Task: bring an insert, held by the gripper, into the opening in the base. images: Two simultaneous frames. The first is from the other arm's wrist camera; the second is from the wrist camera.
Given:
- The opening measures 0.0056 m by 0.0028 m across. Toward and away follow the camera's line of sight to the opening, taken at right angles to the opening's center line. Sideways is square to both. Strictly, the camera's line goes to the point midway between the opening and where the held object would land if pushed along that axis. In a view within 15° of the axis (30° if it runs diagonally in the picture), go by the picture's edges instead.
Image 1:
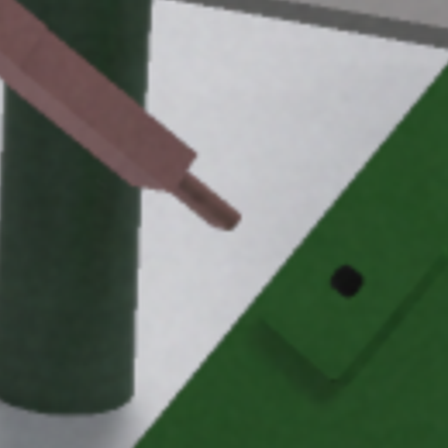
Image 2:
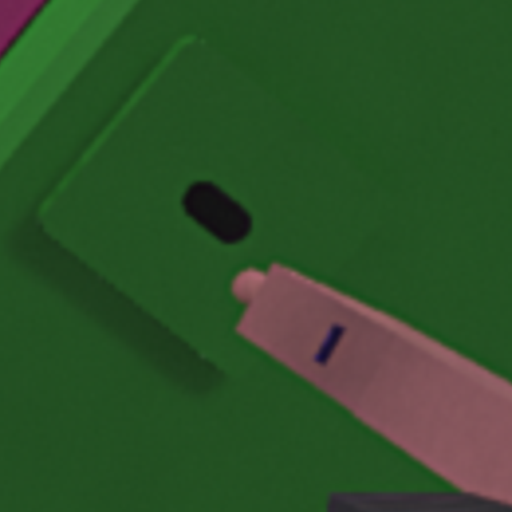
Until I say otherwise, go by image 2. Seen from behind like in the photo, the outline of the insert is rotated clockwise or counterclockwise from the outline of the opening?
counterclockwise
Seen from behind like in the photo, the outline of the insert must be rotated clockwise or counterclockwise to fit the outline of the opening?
clockwise
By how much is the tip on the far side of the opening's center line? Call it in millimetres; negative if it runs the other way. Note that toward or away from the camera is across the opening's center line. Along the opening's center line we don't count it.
0
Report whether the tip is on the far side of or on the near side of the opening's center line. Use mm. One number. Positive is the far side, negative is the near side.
0
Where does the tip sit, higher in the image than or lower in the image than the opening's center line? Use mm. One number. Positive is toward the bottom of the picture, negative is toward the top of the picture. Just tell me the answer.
3
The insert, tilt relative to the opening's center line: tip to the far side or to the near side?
Far side
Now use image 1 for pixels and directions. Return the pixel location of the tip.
(227, 221)
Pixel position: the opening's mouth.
(346, 281)
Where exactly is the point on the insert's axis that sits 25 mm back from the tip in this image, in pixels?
(34, 63)
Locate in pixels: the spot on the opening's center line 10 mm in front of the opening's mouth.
(276, 223)
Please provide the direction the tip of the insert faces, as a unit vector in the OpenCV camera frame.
[0.75, 0.60, 0.28]
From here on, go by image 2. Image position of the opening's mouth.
(217, 212)
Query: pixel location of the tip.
(268, 295)
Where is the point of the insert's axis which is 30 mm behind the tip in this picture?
(477, 425)
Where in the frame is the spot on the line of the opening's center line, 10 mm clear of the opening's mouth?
(272, 244)
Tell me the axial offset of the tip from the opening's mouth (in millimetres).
14 mm
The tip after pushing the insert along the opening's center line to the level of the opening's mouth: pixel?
(190, 245)
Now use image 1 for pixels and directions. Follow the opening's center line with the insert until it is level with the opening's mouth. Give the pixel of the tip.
(328, 304)
